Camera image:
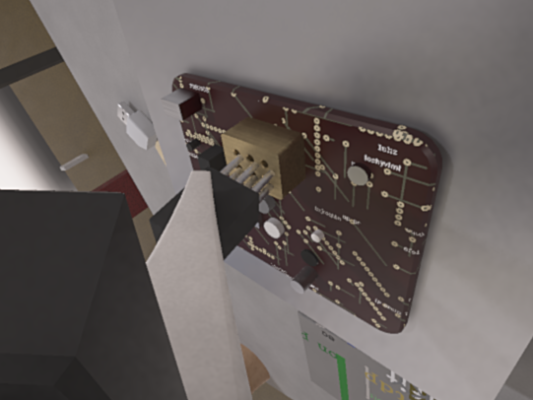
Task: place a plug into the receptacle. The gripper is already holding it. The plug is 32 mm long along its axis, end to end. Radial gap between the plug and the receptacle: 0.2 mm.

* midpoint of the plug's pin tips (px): (255, 171)
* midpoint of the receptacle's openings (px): (251, 166)
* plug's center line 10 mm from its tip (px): (233, 194)
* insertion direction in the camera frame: [0.69, -0.55, 0.47]
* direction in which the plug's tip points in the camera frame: [0.62, -0.62, 0.49]
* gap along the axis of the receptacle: 0.0008 m
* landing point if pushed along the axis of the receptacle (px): (257, 170)
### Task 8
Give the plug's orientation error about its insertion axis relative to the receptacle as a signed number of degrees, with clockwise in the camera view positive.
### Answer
12°
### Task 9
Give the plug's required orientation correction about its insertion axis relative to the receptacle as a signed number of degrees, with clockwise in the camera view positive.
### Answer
-12°
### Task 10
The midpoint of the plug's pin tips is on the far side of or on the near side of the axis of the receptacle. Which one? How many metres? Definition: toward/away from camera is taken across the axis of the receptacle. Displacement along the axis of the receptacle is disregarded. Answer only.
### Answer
0.0015 m to the near side
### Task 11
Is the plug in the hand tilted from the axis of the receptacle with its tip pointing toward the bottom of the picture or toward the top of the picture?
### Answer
up
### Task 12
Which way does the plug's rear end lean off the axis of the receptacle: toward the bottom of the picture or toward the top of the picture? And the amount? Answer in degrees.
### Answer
6° down
